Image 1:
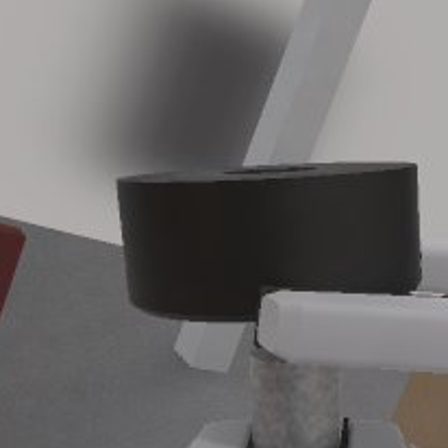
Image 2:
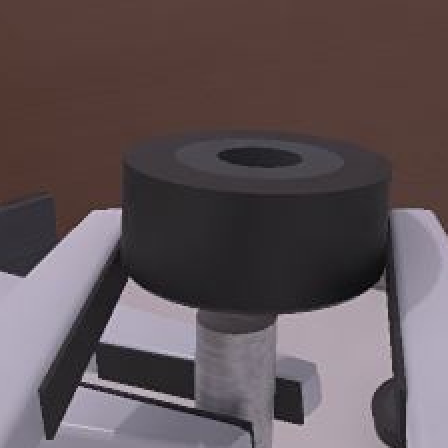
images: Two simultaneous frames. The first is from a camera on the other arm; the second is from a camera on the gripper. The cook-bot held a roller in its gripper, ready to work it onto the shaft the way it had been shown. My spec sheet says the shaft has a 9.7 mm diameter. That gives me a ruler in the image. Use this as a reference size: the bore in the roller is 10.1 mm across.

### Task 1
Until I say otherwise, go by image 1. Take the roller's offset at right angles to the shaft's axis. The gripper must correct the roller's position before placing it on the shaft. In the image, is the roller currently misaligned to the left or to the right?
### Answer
To the left
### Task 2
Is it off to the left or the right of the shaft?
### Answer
left
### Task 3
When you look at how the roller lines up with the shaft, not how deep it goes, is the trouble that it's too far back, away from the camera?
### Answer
Yes
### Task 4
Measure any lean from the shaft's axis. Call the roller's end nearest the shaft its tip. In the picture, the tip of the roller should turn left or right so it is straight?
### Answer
left
